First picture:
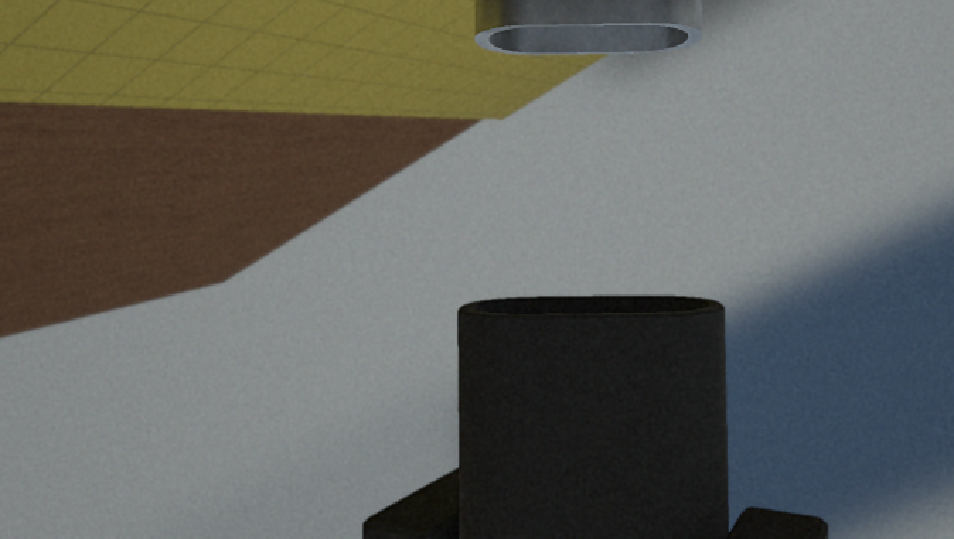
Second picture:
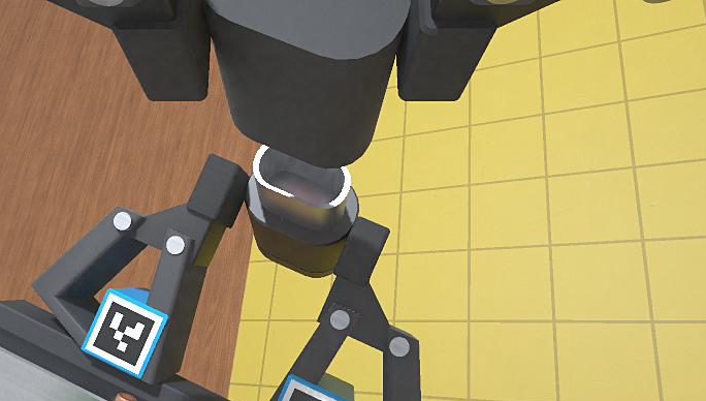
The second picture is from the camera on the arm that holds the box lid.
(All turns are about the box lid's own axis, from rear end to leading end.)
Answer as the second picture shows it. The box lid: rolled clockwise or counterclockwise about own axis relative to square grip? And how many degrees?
clockwise, 24 degrees
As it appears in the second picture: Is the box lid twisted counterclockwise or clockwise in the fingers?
clockwise
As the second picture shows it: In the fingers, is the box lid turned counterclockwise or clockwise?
clockwise
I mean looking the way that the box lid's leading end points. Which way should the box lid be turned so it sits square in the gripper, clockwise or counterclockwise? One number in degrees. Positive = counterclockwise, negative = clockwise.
24
